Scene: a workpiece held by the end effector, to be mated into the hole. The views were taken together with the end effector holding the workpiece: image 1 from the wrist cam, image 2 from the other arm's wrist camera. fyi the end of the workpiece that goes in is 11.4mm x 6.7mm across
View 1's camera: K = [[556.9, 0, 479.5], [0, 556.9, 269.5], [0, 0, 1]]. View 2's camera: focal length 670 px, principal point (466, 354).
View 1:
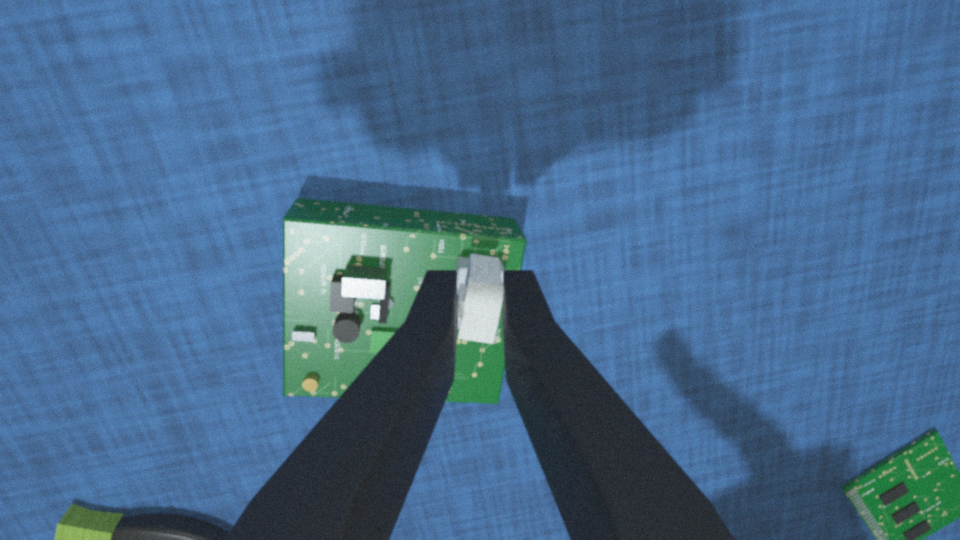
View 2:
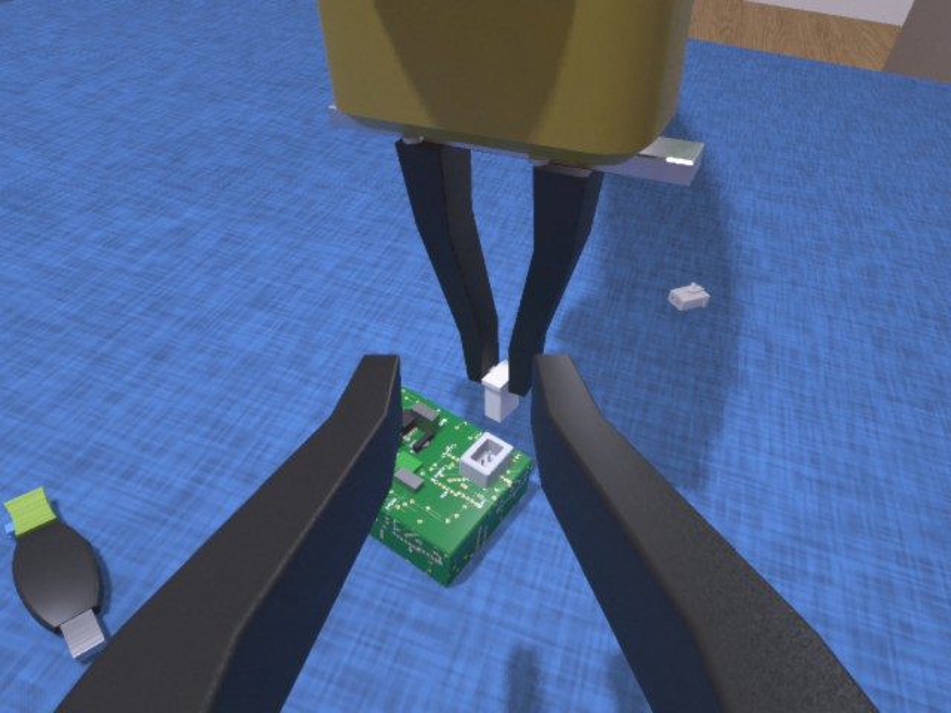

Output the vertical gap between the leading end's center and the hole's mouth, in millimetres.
11.1
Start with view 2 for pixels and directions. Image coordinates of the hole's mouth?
(487, 452)
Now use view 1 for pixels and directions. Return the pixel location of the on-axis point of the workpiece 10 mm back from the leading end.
(480, 298)
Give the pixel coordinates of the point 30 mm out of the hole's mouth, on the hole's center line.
(495, 364)
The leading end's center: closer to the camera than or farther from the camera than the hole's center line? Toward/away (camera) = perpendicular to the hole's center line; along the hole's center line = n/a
Closer
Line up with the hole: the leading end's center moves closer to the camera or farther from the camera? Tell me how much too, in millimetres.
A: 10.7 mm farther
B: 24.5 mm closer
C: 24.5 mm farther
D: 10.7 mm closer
A
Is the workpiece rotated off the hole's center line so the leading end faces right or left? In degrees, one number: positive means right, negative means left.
6
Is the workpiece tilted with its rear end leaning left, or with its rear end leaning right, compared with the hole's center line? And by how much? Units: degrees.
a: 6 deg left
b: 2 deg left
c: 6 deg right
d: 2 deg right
a
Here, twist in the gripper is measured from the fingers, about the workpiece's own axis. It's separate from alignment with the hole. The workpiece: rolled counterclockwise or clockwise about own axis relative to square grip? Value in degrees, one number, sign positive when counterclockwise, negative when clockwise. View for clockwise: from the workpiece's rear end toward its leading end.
-10
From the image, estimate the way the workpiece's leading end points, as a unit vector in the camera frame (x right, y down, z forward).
[-0.01, -0.40, 0.92]
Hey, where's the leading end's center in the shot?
(480, 278)
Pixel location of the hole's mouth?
(478, 300)
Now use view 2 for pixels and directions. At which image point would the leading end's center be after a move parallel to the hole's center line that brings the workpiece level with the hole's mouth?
(498, 431)
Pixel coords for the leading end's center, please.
(501, 410)
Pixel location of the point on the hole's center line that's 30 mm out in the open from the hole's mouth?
(496, 390)
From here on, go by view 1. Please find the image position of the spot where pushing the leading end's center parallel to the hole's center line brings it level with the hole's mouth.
(475, 260)
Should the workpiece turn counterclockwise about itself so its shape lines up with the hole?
Yes
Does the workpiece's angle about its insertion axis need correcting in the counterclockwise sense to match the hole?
Yes.
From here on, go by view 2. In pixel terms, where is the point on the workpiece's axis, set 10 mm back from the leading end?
(502, 388)
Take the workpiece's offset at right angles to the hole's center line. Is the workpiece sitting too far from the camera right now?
Yes
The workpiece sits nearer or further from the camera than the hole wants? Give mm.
Further, 10.5 mm.
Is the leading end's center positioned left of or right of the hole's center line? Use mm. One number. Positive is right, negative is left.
2.7
